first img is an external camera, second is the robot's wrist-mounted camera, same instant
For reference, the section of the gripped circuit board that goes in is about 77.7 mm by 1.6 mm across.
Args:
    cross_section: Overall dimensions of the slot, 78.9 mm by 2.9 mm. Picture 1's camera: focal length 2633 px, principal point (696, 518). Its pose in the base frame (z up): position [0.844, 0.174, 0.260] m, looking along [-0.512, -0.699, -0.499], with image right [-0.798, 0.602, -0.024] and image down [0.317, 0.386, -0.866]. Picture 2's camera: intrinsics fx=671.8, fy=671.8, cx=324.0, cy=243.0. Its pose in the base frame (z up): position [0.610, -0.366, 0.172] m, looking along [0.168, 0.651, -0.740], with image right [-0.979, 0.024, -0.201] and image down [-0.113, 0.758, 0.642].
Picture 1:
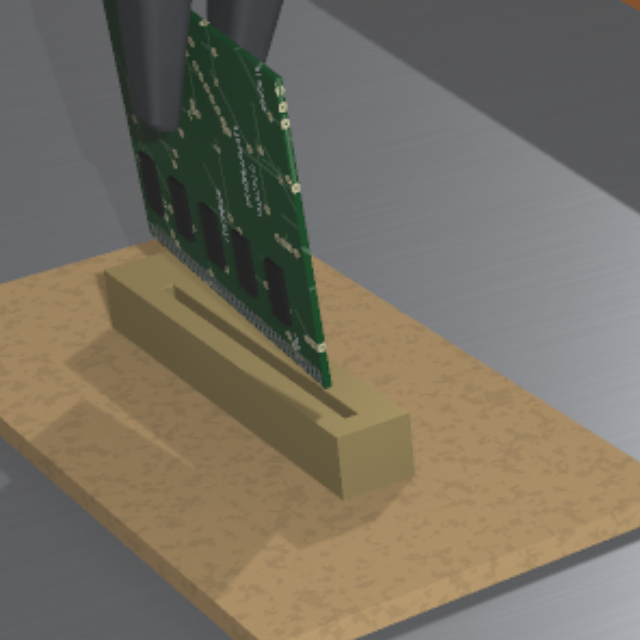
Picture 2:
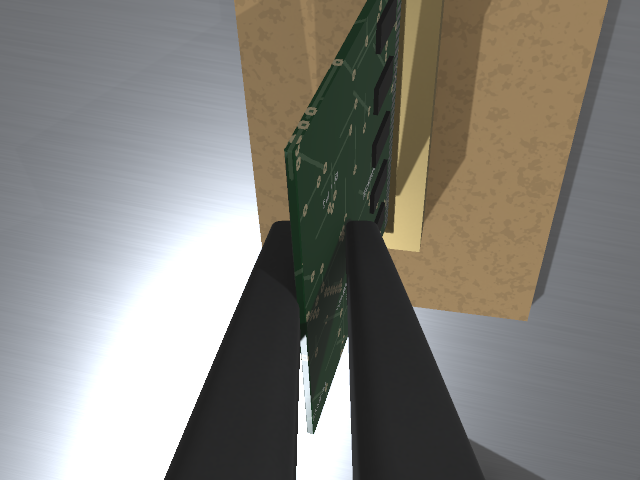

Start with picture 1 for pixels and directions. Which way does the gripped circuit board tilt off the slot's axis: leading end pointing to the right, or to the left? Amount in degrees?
3° right
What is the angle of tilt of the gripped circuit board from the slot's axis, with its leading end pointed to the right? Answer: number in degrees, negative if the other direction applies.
3
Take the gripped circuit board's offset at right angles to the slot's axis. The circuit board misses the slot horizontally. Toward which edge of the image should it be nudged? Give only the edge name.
right
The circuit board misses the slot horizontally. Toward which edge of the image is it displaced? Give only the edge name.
left
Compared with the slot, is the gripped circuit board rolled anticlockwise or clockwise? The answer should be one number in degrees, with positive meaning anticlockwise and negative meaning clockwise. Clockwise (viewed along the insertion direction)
-1
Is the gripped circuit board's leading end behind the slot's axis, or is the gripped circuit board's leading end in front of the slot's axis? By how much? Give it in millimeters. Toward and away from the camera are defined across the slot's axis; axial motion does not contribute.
5.5 mm behind
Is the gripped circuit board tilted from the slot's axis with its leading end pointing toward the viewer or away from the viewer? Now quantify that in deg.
7° away
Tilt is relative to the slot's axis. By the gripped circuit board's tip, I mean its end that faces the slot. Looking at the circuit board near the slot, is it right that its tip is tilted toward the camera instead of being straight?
No
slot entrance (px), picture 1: (254, 347)
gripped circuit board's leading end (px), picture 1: (237, 307)
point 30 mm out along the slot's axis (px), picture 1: (238, 214)
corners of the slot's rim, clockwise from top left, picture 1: (162, 289), (174, 285), (356, 412), (343, 417)
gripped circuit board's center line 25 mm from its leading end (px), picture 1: (218, 203)
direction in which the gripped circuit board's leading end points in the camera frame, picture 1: [0.05, 0.79, 0.61]
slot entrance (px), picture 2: (393, 114)
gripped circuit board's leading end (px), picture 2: (391, 107)
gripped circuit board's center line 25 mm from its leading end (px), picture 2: (365, 170)
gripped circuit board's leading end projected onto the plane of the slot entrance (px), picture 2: (395, 93)
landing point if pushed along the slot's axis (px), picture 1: (240, 338)
